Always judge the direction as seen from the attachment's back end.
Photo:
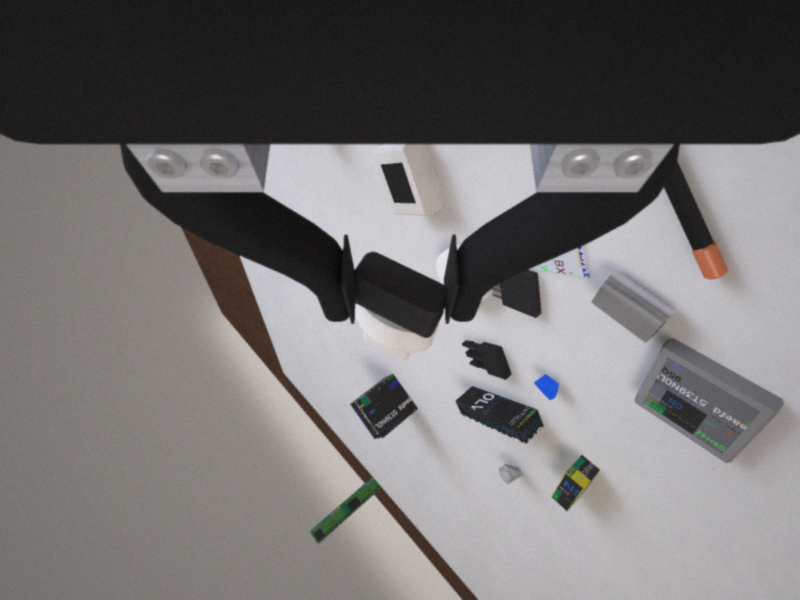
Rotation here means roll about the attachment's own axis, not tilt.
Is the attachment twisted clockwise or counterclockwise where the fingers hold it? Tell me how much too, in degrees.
clockwise, 27°

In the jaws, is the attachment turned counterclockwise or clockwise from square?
clockwise
